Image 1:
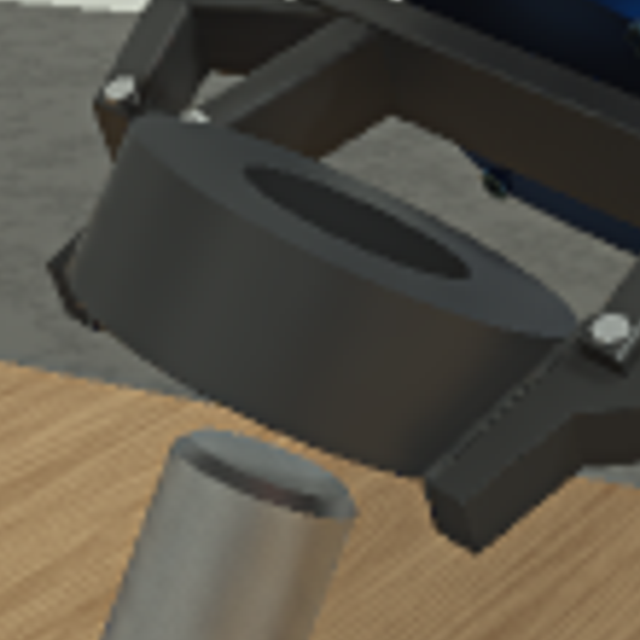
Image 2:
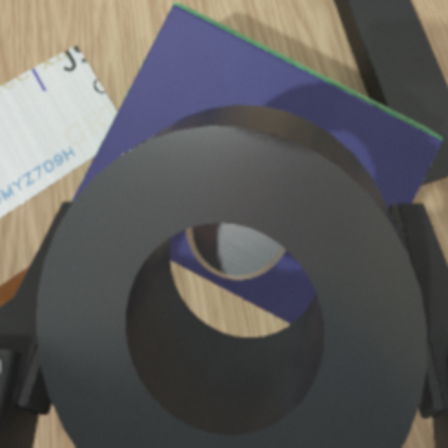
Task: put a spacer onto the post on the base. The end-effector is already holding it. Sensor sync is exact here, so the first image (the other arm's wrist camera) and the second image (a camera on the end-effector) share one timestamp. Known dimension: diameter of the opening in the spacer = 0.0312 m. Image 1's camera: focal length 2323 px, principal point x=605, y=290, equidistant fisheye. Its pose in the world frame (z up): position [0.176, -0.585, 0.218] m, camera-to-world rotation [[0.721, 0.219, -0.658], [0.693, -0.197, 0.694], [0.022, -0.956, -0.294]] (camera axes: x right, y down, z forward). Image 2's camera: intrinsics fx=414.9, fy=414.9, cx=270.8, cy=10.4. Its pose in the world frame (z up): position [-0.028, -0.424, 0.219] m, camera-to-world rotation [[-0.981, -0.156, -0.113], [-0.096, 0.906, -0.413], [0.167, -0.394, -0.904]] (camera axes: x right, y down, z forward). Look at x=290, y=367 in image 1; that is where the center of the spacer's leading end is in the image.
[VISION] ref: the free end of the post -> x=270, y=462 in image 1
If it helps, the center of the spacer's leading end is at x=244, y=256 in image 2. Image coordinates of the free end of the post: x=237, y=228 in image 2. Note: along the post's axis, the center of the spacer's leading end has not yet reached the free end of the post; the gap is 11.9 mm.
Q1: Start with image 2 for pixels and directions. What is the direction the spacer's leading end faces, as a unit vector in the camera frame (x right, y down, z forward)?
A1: [0.10, 0.06, 0.99]
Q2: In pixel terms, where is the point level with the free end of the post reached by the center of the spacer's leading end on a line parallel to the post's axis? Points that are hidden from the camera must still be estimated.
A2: x=248, y=228
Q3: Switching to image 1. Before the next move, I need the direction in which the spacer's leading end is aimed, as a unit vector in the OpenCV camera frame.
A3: [-0.43, 0.89, 0.16]
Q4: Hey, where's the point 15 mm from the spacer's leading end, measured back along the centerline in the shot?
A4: x=339, y=261
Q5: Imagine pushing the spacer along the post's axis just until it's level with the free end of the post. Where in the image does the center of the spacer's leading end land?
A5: x=256, y=454
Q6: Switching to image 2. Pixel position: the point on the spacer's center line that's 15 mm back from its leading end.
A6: x=229, y=304
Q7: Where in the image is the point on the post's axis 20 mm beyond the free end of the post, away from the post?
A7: x=227, y=280
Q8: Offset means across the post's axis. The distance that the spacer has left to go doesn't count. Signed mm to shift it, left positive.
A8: 2 mm
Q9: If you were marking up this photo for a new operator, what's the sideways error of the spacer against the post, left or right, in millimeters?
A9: Right, 2 mm
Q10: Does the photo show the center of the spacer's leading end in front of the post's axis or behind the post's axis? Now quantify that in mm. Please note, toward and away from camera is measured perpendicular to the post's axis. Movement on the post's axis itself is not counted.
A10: 0 mm
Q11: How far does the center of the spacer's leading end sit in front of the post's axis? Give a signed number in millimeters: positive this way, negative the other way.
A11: 0
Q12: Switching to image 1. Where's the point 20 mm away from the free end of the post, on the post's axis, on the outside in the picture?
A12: x=327, y=316
